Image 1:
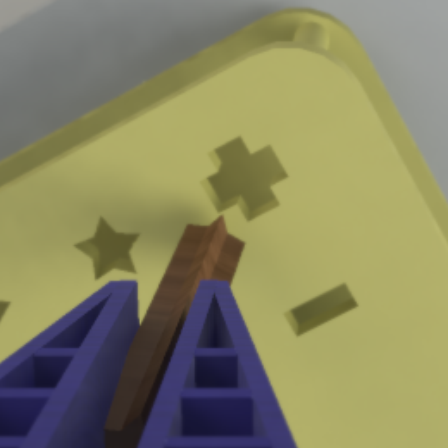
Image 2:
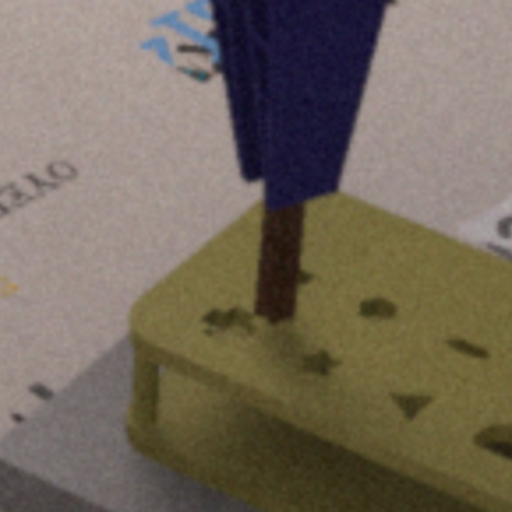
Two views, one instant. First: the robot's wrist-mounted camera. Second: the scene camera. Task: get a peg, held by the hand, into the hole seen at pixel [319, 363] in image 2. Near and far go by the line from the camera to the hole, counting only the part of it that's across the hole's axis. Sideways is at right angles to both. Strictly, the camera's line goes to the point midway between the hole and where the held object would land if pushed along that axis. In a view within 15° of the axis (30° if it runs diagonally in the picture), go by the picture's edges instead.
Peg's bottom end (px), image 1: [213, 242]
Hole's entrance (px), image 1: [109, 250]
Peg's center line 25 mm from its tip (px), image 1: [184, 314]
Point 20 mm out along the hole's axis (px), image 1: [81, 304]
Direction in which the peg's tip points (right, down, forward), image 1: [0.06, -0.37, 0.93]
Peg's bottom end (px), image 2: [275, 313]
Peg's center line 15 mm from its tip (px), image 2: [280, 253]
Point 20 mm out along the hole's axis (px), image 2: [324, 280]
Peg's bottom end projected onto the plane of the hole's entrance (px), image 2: [274, 324]
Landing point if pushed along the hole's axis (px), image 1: [216, 235]
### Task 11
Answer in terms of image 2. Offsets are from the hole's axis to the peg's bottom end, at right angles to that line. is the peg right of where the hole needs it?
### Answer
no
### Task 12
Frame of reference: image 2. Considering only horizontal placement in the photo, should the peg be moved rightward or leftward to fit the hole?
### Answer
It should be moved rightward.
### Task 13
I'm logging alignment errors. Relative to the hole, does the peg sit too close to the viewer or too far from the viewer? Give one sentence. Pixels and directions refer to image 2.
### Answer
It sits too far from the viewer.
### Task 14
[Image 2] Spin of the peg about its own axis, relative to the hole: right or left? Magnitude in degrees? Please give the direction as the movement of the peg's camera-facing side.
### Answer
Left, 29 degrees
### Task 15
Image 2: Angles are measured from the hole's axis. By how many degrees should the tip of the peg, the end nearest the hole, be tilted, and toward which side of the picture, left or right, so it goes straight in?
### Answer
2° to the right
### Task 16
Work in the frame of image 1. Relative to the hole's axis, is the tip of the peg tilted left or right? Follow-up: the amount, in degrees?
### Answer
Right, 1 degree
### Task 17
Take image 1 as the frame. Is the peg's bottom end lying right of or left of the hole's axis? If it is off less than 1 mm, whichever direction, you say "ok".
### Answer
Right
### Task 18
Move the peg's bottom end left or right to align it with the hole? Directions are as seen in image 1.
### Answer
Left
